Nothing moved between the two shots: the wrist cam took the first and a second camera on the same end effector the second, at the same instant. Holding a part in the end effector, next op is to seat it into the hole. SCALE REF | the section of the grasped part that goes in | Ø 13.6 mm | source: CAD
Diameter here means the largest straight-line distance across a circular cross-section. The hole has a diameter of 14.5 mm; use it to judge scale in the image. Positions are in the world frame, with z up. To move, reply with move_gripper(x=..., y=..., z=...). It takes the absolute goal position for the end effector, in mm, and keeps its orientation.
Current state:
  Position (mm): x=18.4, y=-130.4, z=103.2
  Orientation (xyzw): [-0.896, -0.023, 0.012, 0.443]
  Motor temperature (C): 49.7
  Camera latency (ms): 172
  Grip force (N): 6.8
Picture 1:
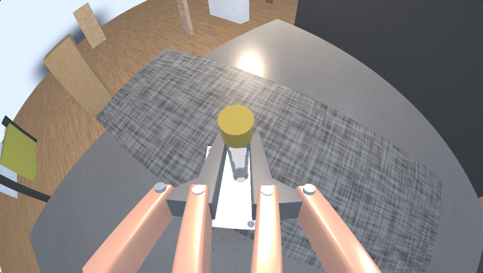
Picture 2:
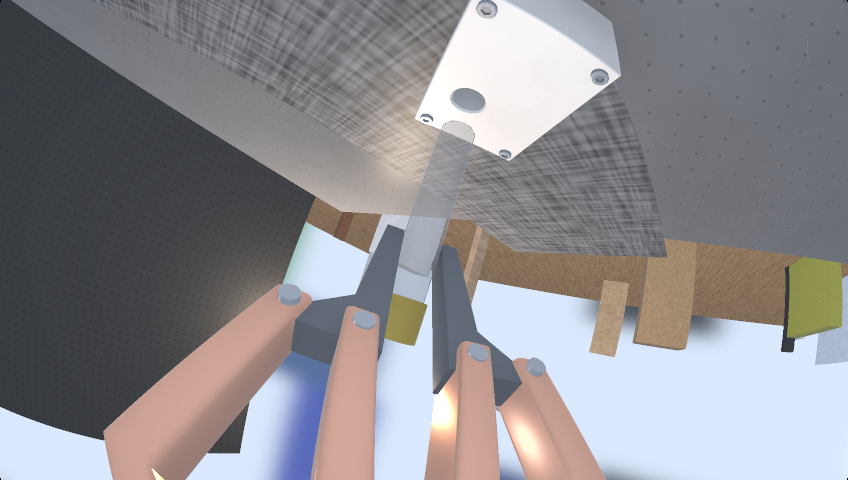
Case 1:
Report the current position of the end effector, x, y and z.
x=18.4, y=-130.4, z=103.2
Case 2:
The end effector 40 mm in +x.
move_gripper(x=58.4, y=-130.4, z=103.2)
